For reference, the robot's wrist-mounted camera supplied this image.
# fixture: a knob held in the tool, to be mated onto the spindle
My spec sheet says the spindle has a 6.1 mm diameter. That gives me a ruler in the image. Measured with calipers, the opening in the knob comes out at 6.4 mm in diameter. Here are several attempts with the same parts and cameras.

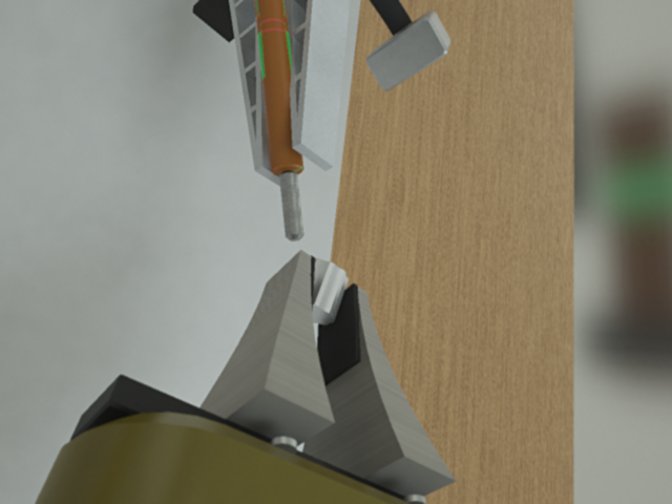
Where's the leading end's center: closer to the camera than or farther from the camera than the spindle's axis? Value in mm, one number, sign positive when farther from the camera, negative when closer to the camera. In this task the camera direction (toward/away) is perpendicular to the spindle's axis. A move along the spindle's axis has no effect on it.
-1.0

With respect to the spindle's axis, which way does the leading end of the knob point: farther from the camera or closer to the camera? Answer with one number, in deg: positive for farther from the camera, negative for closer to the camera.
20

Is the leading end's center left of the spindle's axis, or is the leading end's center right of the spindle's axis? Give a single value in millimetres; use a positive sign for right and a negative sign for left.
8.5

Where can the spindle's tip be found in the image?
(295, 240)

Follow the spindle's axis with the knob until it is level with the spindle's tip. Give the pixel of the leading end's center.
(321, 236)

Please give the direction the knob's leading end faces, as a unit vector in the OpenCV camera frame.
[0.30, -0.83, 0.47]

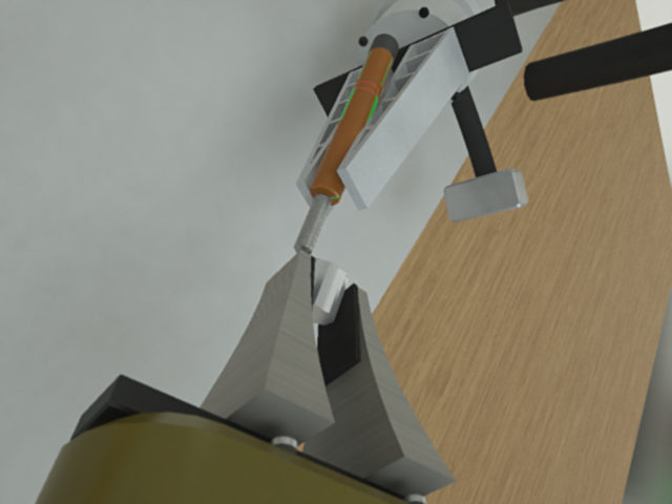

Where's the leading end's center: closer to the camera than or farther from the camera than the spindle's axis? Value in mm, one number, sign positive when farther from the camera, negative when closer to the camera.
1.8

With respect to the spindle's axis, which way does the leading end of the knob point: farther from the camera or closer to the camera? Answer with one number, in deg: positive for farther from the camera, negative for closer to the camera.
0

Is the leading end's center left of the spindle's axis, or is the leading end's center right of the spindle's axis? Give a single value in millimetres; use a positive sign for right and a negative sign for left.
9.2

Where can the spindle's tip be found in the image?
(301, 253)

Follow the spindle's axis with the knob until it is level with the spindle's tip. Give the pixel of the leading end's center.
(327, 266)

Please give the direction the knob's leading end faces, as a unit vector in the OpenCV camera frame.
[0.32, -0.82, 0.48]

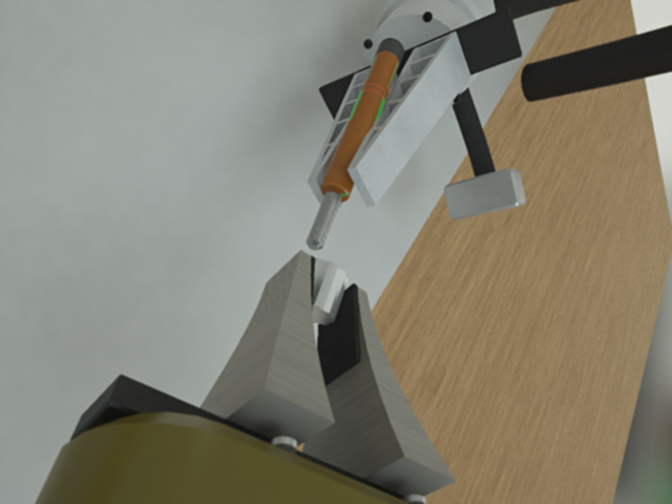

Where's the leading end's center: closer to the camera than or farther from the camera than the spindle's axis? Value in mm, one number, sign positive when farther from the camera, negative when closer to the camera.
-3.8

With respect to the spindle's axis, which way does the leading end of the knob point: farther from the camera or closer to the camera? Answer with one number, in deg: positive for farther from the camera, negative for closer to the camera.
0

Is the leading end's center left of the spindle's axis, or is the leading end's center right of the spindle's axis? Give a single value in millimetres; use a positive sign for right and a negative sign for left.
6.3

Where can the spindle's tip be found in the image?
(313, 247)

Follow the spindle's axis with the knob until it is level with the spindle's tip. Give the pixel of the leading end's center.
(333, 249)

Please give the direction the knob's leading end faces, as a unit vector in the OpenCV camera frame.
[0.30, -0.83, 0.47]

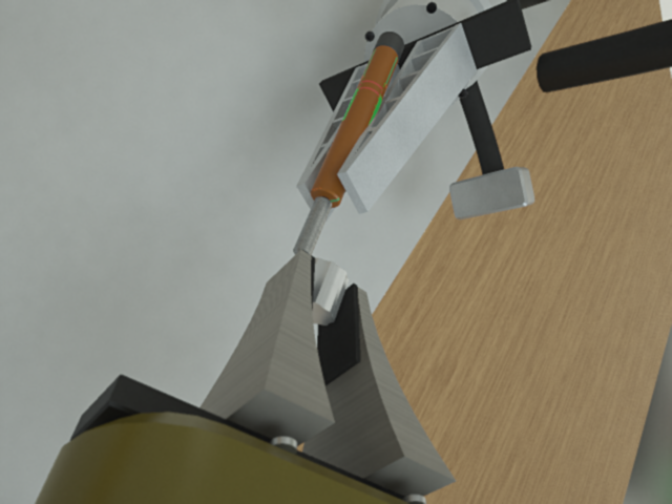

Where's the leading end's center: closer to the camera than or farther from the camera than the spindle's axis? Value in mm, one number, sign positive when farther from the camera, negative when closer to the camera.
1.2

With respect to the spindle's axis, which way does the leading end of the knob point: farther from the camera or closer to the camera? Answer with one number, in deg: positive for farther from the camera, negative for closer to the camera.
5

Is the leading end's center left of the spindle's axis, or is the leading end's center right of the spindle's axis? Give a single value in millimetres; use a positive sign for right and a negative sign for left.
9.3

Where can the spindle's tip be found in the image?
(300, 257)

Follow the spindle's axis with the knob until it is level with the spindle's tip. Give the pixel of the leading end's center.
(326, 269)

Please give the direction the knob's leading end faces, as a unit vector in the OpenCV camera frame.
[0.31, -0.79, 0.52]

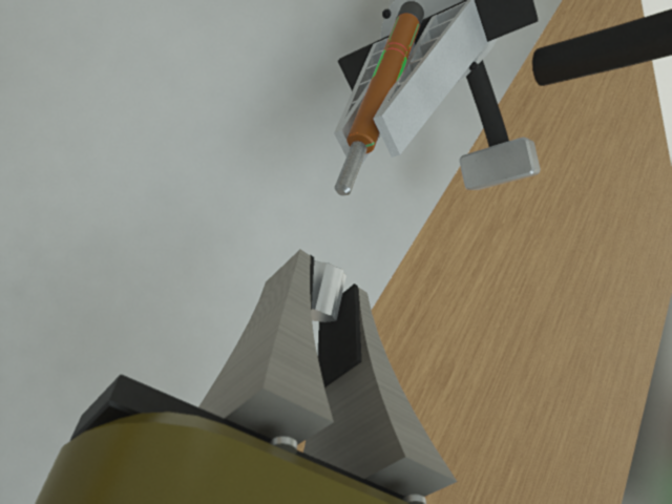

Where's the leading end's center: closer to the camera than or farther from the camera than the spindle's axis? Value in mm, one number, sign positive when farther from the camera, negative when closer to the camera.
-1.1

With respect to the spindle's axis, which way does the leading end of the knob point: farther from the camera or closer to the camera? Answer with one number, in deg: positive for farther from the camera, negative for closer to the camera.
-7

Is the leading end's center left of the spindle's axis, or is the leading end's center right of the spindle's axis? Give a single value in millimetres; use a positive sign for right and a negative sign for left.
3.2

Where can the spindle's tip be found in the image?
(341, 192)

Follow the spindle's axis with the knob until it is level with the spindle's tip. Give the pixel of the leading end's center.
(350, 194)

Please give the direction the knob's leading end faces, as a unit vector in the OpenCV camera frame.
[0.21, -0.91, 0.35]
